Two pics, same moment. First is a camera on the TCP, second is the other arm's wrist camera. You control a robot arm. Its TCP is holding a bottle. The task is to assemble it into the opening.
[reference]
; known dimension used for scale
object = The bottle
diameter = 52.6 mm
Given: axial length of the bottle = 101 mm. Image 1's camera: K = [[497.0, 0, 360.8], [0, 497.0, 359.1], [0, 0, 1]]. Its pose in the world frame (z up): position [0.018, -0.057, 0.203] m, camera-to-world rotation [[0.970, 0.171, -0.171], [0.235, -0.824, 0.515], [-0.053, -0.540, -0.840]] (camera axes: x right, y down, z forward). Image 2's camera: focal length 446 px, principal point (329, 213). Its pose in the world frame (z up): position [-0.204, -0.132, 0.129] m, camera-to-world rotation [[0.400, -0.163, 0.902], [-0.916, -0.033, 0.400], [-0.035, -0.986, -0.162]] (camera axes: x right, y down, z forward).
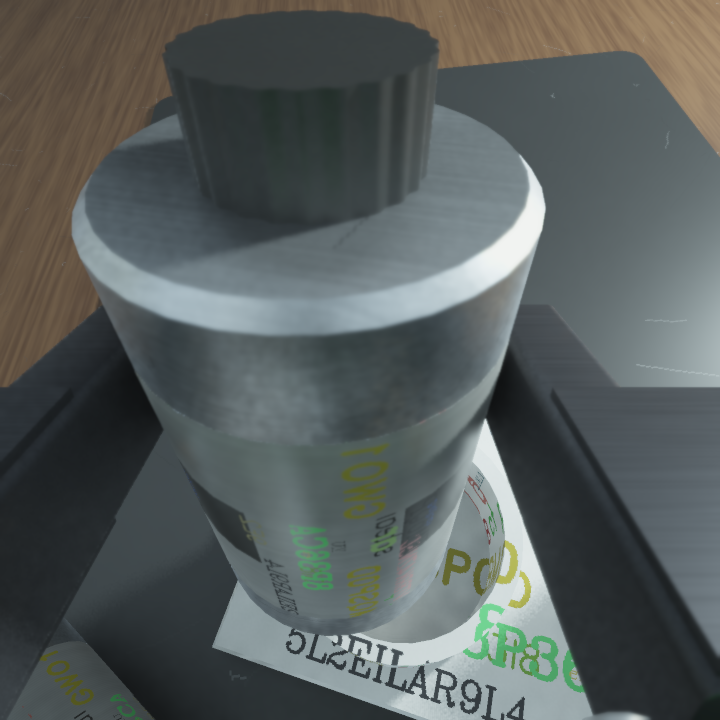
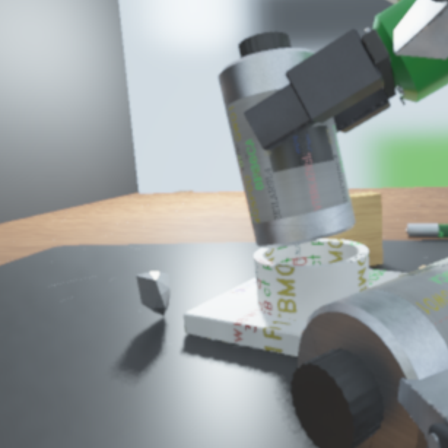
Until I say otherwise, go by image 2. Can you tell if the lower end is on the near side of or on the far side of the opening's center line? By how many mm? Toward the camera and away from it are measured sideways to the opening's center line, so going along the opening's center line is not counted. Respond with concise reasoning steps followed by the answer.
Image 2: lower end at (306, 236), opening at (311, 251)
Image 1: lower end at (338, 518), opening at (399, 525)
Let g be the gap along the axis, d the offset away from image 2's camera, and s the offset to the right in image 2
s ≈ -2.1 mm
In image 2 it looks 8.0 mm out along the axis: 0.97 g + 0.25 d = 8.0
In image 1 it looks -15.0 mm across the axis (right is positive): 0.95 d + 0.31 s = -15.0
Solving: g = 12.1 mm, d = -15.1 mm
So: Near side, 15.1 mm
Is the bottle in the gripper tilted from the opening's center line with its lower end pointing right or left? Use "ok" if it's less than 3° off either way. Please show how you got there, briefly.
Lower end at (306, 236)
50 mm back along its center line: (285, 141)
If it were straight, that would be at (302, 139)
The difference has a component of 16.9 px left
At about 1.98 px/mm, that's 16.9 / 1.98 = 8.5 mm
Its back end leans asin(8.5 / 50) = 10° that way, so its lower end points right
So: Right
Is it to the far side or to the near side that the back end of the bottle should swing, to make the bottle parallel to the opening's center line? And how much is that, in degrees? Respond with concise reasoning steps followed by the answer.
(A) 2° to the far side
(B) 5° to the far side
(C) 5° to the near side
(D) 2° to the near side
If it were straight, the bottle would be seen about 78° from end-on
It's seen about 83° from end-on
Its back end leans 83 - 78 = 5° to the far side, so its lower end points to the near side
So: C
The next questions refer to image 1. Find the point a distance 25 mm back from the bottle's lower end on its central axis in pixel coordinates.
(334, 463)
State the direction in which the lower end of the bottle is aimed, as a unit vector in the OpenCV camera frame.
[0.00, 0.69, 0.72]
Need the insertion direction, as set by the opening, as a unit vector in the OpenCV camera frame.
[0.05, 0.54, 0.84]
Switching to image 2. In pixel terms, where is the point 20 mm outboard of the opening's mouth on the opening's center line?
(309, 216)
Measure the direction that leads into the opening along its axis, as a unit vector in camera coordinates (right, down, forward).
[0.04, 0.99, 0.16]
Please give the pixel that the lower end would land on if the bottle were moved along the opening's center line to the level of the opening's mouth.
(307, 259)
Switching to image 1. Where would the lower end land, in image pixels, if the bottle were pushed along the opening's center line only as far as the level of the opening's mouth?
(342, 531)
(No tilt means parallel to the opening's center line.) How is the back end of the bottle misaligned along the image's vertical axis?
Tilted up
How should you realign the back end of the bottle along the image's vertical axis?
Tilt it down
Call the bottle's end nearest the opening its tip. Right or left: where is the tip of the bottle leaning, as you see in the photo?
left
